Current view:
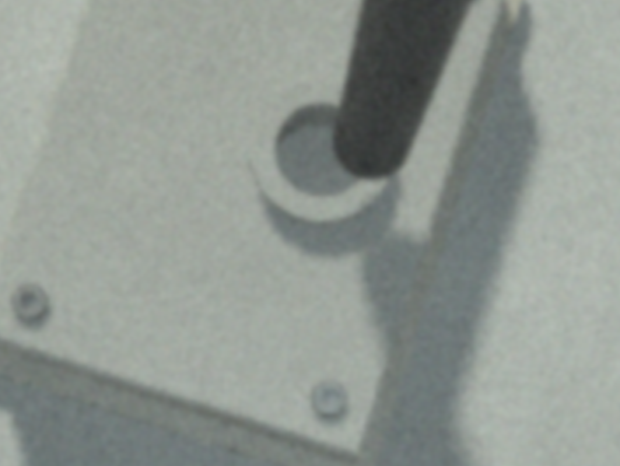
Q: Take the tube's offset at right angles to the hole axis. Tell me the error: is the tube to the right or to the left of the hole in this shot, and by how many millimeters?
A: To the right, 5.1 millimeters
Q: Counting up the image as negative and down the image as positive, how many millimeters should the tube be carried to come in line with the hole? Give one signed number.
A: -1.1 mm
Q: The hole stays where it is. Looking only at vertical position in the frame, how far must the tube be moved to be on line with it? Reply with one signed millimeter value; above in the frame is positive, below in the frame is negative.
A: +1.1 mm
